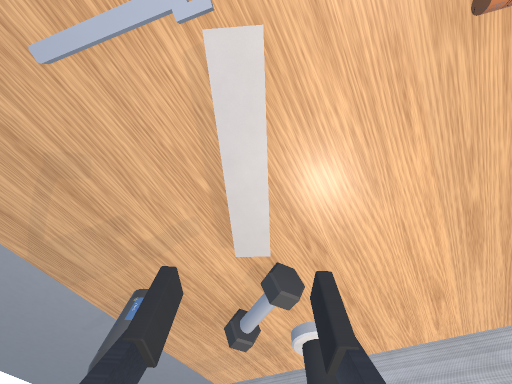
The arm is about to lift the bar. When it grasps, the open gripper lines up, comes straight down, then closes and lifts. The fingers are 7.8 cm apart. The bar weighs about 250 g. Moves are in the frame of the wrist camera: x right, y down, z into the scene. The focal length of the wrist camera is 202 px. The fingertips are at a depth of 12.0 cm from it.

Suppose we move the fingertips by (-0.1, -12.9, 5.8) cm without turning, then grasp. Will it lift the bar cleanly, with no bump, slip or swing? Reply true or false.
true

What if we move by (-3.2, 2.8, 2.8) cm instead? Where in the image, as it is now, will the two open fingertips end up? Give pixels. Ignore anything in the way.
(152, 302) and (257, 306)

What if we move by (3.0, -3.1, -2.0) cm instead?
(227, 236) and (385, 240)

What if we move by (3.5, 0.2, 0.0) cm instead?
(239, 283) and (372, 287)

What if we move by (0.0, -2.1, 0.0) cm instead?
(180, 245) and (312, 249)

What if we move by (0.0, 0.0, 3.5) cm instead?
(197, 260) and (299, 263)

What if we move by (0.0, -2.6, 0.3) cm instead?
(182, 235) and (310, 238)

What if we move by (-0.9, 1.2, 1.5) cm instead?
(175, 288) and (292, 292)

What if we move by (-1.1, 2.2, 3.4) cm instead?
(182, 290) and (284, 293)
